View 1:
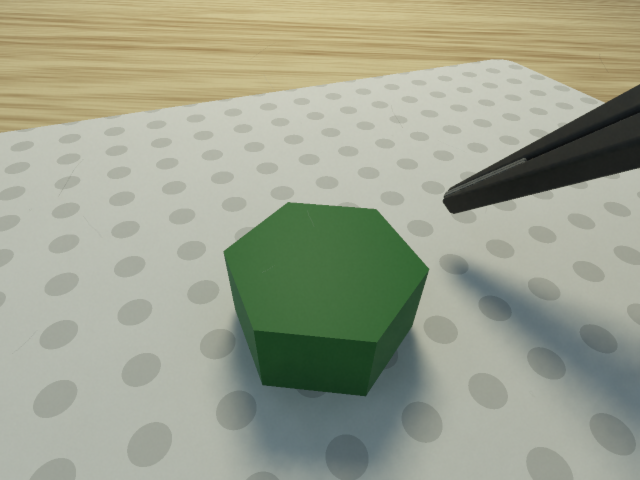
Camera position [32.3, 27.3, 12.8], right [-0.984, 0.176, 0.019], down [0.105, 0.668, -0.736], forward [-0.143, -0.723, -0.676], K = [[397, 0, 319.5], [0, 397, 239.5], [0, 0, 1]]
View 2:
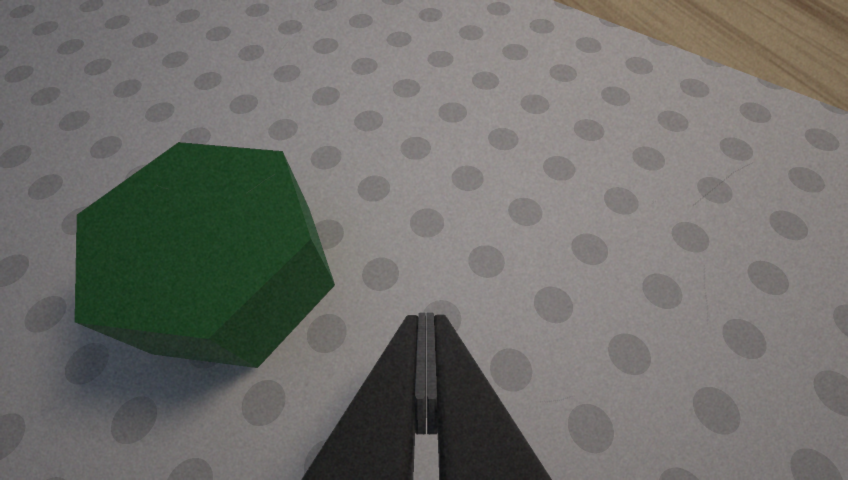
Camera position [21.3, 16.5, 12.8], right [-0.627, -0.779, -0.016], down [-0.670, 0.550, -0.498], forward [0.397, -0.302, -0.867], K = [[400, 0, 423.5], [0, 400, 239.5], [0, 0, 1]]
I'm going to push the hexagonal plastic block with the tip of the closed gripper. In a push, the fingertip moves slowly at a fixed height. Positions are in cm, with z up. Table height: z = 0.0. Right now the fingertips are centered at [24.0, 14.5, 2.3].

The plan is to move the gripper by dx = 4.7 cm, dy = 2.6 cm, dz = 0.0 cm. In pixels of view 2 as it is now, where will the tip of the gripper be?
[257, 260]

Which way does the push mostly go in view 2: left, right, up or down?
left

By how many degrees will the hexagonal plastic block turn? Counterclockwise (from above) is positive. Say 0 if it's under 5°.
0

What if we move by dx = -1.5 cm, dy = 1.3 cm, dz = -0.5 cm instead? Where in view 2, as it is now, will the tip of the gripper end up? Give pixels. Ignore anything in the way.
[423, 409]

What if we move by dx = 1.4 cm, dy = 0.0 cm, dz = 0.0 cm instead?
[394, 288]
